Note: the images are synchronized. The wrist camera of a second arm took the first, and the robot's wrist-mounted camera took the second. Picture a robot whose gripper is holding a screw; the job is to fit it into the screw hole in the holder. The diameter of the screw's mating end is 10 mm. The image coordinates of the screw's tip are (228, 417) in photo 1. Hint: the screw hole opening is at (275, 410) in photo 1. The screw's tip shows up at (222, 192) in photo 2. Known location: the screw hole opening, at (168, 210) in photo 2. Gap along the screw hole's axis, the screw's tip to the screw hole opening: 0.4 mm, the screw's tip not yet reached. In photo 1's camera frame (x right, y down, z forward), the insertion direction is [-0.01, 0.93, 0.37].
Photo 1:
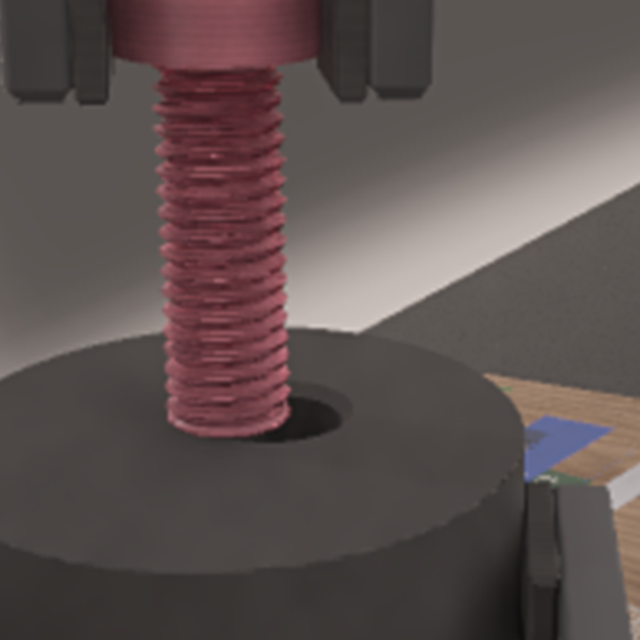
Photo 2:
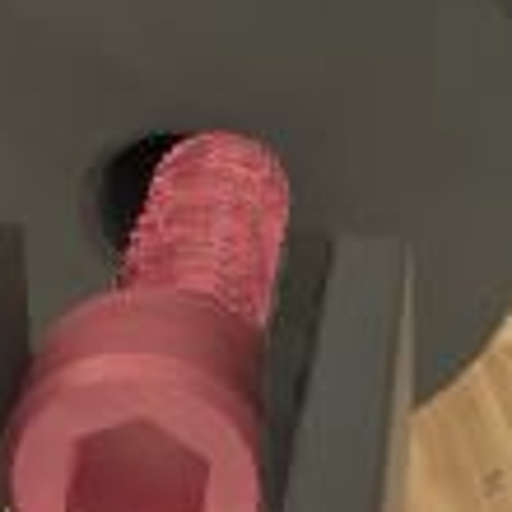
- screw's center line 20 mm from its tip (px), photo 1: (221, 175)
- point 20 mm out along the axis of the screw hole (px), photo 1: (267, 175)
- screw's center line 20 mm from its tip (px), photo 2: (182, 327)
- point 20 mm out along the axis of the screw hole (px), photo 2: (126, 334)
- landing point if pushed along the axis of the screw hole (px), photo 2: (223, 190)
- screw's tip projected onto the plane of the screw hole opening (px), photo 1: (228, 421)
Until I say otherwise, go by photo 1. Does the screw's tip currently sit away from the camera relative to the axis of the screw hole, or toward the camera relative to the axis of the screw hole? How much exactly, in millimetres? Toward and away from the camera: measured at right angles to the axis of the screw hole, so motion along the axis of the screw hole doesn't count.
toward, 1.7 mm
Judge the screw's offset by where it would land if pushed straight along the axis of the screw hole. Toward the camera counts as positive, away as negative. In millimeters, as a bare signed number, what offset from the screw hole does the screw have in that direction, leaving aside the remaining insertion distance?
1.7
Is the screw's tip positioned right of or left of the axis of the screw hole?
left
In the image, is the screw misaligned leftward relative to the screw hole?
Yes
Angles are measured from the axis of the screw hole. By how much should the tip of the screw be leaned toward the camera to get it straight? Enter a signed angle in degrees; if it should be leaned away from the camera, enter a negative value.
-3°
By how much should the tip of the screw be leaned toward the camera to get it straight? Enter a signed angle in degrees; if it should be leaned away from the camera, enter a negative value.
-3°
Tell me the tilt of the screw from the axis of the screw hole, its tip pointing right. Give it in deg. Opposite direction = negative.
-1
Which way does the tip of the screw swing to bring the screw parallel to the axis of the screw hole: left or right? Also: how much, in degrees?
right, 1°
